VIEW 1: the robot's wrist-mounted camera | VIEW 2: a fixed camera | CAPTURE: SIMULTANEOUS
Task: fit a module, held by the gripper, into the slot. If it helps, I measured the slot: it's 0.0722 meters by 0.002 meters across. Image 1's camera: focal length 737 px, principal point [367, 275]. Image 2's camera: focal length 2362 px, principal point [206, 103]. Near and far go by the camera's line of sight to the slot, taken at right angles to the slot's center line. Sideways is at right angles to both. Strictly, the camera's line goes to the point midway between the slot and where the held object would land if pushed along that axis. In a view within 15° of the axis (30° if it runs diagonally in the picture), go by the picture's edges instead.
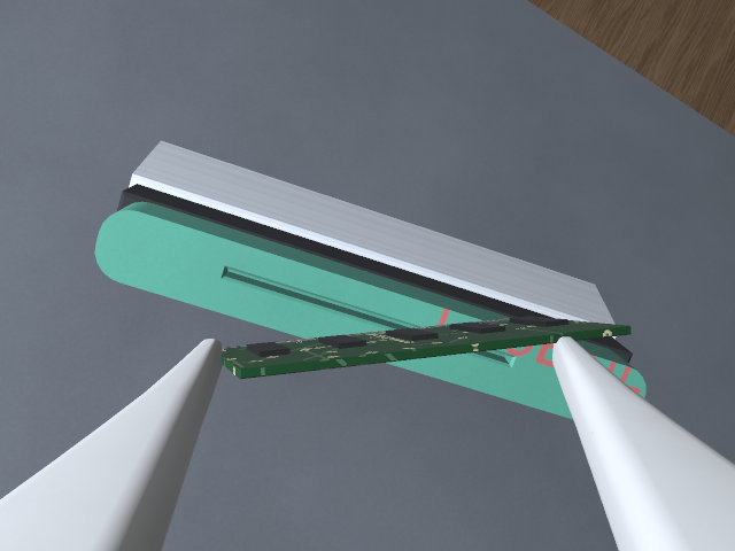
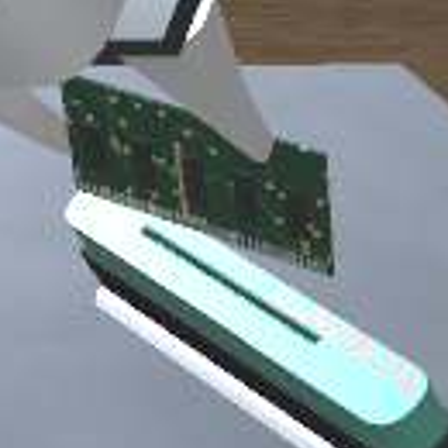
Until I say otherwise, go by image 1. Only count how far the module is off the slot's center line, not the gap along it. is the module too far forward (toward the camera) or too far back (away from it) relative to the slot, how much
too far forward, 1 mm
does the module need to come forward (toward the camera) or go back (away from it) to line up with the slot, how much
back, 1 mm
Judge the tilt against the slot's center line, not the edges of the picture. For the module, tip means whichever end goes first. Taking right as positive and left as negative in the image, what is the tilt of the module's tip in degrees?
-18°
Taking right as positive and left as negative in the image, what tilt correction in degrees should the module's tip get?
18°
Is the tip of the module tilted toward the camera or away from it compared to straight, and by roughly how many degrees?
Away from the camera, 9°
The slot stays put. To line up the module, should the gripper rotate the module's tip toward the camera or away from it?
Rotate the tip 9° toward the camera.
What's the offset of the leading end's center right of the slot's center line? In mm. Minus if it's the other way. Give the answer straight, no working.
1
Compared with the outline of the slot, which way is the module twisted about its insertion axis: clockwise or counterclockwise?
It's twisted counterclockwise.
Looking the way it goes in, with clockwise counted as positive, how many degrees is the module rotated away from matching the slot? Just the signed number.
-20
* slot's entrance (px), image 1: [372, 318]
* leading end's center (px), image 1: [381, 334]
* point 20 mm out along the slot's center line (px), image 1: [379, 345]
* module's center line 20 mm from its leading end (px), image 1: [416, 342]
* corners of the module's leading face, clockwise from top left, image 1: [219, 347], [522, 316], [522, 323], [219, 355]
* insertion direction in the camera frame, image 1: [-0.07, -0.23, 0.97]
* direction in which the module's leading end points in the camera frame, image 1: [-0.32, 0.01, 0.95]
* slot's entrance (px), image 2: [226, 282]
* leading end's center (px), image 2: [201, 231]
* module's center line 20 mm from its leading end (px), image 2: [194, 166]
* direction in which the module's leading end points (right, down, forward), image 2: [0.08, 0.79, 0.61]
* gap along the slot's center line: 17 mm
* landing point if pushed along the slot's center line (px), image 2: [231, 277]
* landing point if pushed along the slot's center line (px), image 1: [375, 312]
